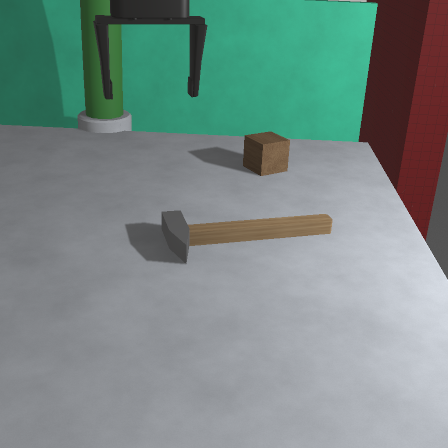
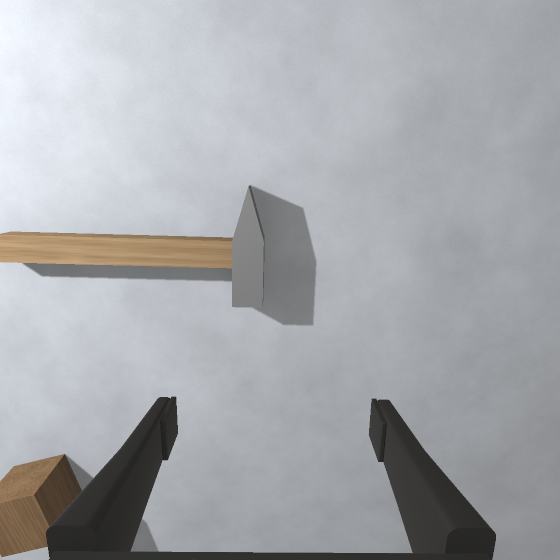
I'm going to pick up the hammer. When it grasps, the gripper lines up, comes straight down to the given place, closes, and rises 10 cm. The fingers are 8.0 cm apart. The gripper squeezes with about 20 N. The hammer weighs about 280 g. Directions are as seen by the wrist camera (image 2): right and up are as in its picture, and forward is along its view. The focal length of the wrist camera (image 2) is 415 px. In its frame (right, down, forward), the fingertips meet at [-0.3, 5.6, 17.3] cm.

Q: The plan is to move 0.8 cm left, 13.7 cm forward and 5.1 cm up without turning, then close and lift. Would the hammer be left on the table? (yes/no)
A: no

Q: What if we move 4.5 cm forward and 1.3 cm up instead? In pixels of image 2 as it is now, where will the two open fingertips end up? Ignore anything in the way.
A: [198, 362] and [351, 363]
